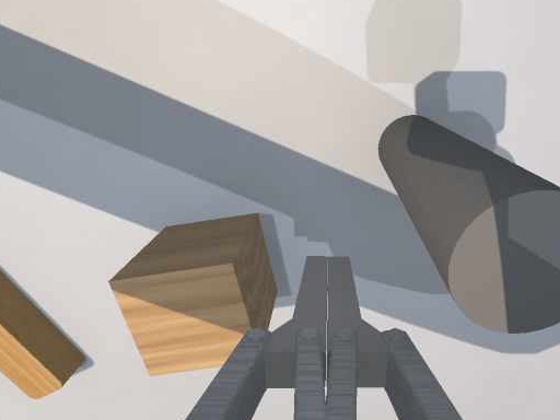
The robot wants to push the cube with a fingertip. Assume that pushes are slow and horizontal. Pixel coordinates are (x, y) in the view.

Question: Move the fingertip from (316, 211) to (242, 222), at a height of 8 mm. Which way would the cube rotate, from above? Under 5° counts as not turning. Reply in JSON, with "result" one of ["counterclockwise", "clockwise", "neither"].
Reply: {"result": "counterclockwise"}
